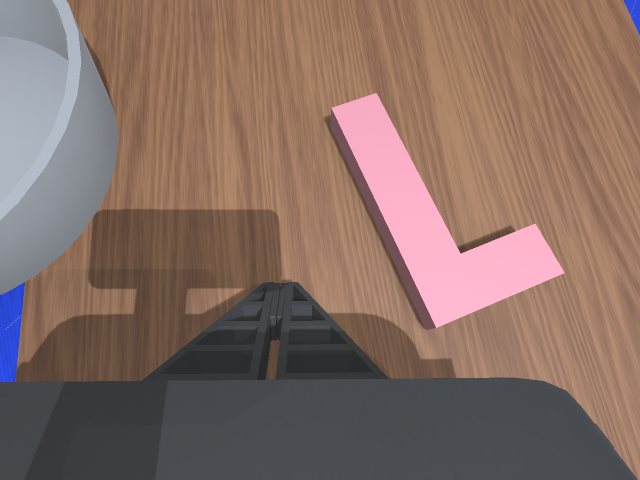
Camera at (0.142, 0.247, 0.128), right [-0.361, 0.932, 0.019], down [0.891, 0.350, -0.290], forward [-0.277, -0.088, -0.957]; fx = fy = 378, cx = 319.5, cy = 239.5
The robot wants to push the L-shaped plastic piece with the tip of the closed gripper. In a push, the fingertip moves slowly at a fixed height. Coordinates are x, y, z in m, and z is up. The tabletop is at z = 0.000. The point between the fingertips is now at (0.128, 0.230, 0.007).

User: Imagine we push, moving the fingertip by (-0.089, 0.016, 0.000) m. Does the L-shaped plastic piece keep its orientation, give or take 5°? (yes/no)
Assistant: no
